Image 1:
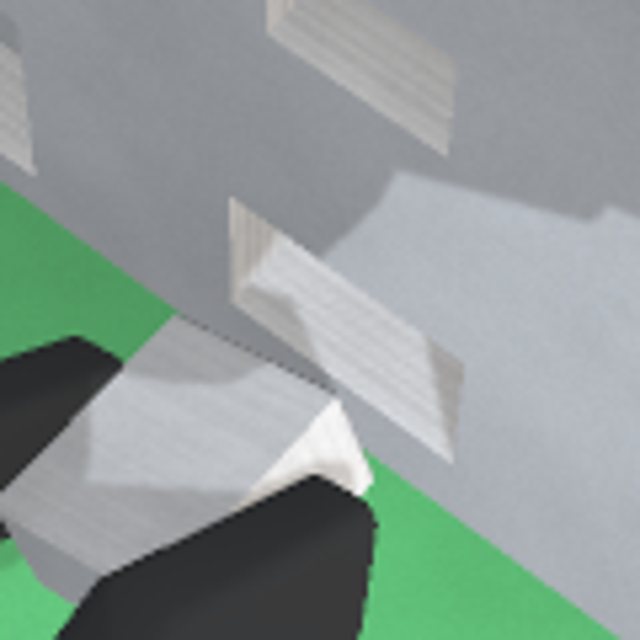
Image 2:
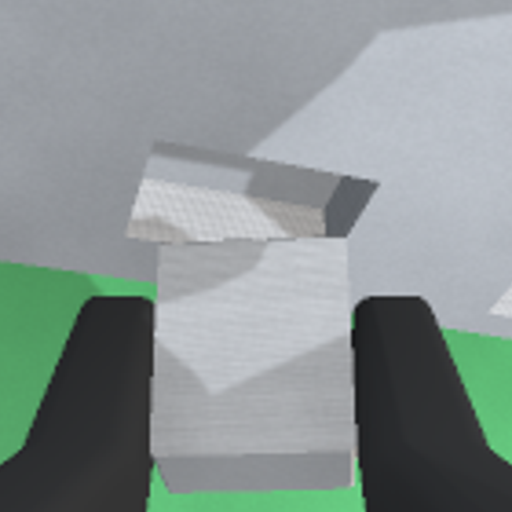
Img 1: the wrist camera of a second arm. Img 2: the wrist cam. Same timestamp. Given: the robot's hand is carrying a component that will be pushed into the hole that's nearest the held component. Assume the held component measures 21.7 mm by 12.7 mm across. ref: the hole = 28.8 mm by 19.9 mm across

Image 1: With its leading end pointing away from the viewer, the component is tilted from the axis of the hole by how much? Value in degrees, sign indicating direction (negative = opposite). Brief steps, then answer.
If it were straight, the component would be seen about 68° from end-on
It's seen about 70° from end-on
Its tail end leans 70 - 68 = 2° away from the viewer, so its leading end points toward the viewer
=> -2
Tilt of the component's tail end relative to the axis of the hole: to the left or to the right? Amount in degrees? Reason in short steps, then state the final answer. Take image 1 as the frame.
Leading end at (276, 393)
20 mm back along its center line: (139, 540)
If it were straight, that would be at (137, 536)
The difference has a component of 4.0 px to the right
At about 10.76 px/mm, that's 4.0 / 10.76 = 0.4 mm
Its tail end leans asin(0.4 / 20) = 1° that way, so its leading end points to the left
=> Right, 1 degree
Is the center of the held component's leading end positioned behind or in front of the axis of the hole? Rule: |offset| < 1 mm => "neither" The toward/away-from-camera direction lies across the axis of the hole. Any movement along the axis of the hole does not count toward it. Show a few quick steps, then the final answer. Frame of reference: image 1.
Image 1: leading end at (276, 393), hole at (342, 331)
Image 2: leading end at (256, 266), hole at (248, 209)
Let g be the gap along the axis, d the offset away from image 1's camera, and s the offset to the right in image 1
s ≈ -0.4 mm
In image 1 it looks 8.6 mm out along the axis: 0.91 g + 0.41 d = 8.6
In image 2 it looks 0.9 mm across the axis (right is positive): -0.58 d + 0.81 s = 0.9
Solving: g = 10.4 mm, d = -2.1 mm
=> In front
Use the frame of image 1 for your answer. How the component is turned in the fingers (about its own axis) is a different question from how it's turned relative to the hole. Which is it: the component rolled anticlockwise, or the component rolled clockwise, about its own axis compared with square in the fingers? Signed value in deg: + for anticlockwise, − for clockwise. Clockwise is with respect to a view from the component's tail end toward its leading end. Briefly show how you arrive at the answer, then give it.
Across its leading end, its midline runs from (201, 354) to (355, 433)
Square in the fingers, that would run from (199, 349) to (357, 438)
So it's rolled about 4° anticlockwise
=> 4
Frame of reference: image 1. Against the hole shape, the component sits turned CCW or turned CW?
CCW
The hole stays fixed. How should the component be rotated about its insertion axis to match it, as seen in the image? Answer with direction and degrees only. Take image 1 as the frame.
clockwise 21 degrees
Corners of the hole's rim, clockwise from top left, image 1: (230, 196), (465, 364), (452, 464), (231, 302)
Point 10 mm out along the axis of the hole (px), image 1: (276, 399)
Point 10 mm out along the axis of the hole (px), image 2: (248, 272)
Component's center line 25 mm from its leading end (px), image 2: (256, 458)
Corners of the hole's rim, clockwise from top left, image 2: (154, 139), (380, 182), (327, 268), (124, 236)
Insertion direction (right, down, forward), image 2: [-0.01, -0.87, 0.49]
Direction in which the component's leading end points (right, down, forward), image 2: [0.00, -0.89, 0.45]
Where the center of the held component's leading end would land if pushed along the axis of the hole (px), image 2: (255, 199)
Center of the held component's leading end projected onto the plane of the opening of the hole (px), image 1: (345, 322)
